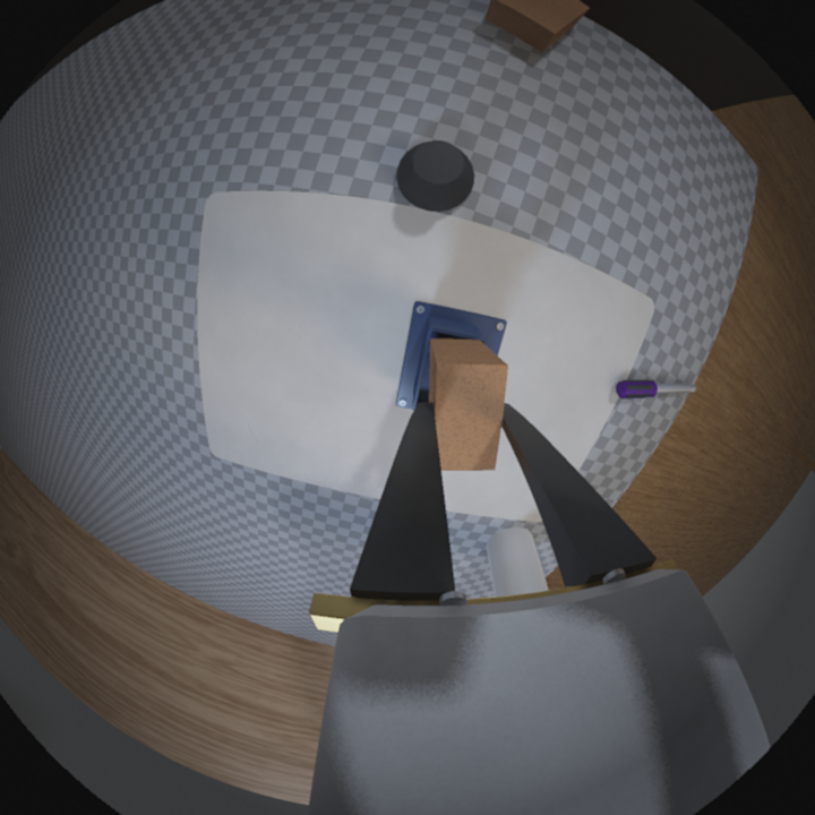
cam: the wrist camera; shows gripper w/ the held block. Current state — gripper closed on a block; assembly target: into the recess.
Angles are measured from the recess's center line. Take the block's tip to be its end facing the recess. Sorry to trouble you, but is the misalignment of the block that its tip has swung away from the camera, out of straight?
Yes
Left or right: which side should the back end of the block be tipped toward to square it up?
Left
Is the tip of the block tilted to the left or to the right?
The tip is tilted to the left.
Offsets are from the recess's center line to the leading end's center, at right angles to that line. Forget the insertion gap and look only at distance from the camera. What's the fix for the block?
Move it toward the camera.
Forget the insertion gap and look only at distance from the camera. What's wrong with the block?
Too far from the camera.
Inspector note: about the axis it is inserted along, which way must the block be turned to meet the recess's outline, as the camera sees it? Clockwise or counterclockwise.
clockwise
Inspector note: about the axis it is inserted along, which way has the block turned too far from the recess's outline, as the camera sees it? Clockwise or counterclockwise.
counterclockwise
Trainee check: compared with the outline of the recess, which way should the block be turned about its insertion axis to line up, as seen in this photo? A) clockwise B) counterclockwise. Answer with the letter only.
A
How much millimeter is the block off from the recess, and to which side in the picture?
2.7 mm to the right
